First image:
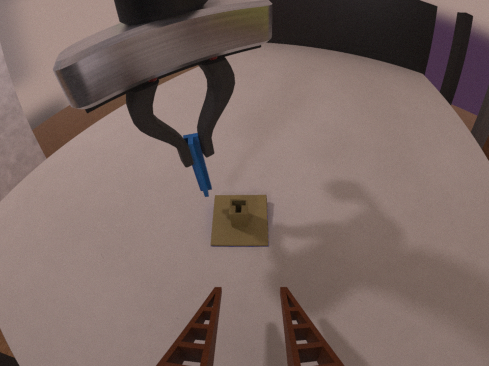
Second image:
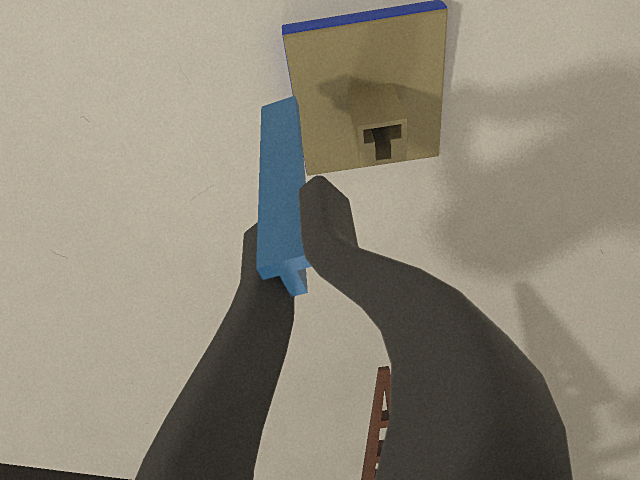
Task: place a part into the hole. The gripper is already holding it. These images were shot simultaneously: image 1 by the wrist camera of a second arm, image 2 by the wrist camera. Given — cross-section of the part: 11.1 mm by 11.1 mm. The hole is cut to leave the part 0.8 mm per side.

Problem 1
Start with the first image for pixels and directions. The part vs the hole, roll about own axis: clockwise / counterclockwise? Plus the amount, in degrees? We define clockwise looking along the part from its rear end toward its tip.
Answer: Counterclockwise, 10°
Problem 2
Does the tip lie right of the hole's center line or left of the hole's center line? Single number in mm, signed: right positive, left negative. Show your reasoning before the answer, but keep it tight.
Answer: Tip at [206, 192], hole at [238, 206]
Gap along the axis ≈ 0.5 mm
Pushed straight in, it lands at [206, 192]
Its miss has a component of 27.9 px left
Scale that way ≈ 1.07 px/mm
Offset = 27.9 / 1.07 = 26.1 mm
Final answer: -26.1
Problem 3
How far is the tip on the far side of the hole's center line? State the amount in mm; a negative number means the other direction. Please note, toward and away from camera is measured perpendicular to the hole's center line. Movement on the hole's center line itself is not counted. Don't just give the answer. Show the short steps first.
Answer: The first image: tip at [206, 192], hole at [238, 206]
The second image: tip at [284, 116], hole at [383, 143]
Let g be the gap along the axis, d the offset away from the first image's camera, and s the offset to the right in the first image
s ≈ -25.9 mm
In the first image it looks 17.3 mm out along the axis: 0.5 g + 0.86 d + 0.11 s = 17.3
In the second image it looks -18.6 mm out along the axis: 0.55 g - 0.84 d - 0.02 s = -18.6
Solving: g = 0.5 mm, d = 23.1 mm
Final answer: 23.1
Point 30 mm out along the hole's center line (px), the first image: [236, 187]
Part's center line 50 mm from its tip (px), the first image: [195, 157]
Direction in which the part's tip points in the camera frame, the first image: [0.03, 0.58, 0.82]
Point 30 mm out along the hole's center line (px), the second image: [400, 198]
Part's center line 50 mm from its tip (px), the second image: [288, 218]
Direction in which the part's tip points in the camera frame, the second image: [-0.07, -0.69, 0.72]
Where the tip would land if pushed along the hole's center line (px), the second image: [284, 115]
